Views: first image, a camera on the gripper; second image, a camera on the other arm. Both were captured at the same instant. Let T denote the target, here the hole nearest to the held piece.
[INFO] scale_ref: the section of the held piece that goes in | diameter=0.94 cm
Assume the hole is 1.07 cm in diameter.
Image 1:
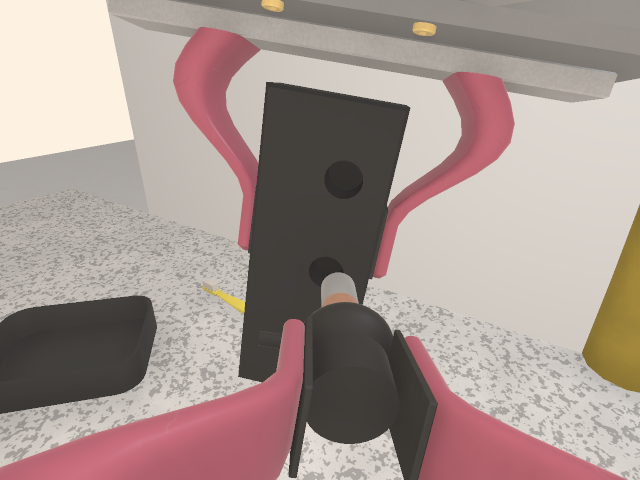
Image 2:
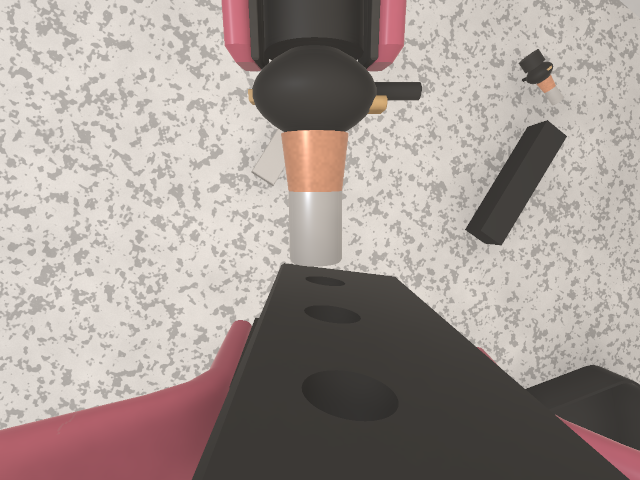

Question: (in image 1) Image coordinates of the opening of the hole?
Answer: [326, 272]
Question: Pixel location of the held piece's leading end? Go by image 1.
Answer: [337, 287]
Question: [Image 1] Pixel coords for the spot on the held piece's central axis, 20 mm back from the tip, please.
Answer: [342, 326]
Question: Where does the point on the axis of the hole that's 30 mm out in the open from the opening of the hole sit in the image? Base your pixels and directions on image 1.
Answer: [309, 331]
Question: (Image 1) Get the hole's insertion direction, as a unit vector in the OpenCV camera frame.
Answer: [0.14, -0.37, 0.92]
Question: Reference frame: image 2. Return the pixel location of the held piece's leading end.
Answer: [315, 260]
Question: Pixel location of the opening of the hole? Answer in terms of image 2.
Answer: [332, 313]
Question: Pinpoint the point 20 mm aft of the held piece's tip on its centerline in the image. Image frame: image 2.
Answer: [314, 145]
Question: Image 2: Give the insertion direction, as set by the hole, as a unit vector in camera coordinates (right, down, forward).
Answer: [-0.13, 0.99, 0.10]
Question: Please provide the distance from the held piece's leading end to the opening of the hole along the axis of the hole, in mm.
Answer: 9.9
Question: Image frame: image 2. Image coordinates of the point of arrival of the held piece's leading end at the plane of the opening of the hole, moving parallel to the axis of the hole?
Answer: [309, 313]
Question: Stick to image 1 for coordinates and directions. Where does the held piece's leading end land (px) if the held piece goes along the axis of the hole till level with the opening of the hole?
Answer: [341, 271]
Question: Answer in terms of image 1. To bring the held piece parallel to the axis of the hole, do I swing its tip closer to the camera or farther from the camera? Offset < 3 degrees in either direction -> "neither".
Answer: closer
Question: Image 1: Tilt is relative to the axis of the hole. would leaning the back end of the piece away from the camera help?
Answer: yes
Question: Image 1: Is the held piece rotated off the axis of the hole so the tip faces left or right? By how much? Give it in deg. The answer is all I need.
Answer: 8 degrees left
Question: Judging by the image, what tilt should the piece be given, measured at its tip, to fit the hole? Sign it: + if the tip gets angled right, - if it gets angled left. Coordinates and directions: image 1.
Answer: 8°
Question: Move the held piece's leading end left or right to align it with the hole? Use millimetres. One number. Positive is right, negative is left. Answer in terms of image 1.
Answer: -4.3
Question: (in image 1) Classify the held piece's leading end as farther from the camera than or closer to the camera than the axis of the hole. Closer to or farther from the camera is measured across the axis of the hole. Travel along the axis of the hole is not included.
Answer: closer
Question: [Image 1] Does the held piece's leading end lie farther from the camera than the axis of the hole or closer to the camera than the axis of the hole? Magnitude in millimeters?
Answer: 1.7 mm closer
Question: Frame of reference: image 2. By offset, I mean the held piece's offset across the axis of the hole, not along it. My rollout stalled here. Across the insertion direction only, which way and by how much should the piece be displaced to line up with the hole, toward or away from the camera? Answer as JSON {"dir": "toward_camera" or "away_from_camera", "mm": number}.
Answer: {"dir": "away_from_camera", "mm": 1.9}
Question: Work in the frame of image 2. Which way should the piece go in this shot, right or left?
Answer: It should go right.
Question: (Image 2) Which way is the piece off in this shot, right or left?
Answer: It's off to the left.
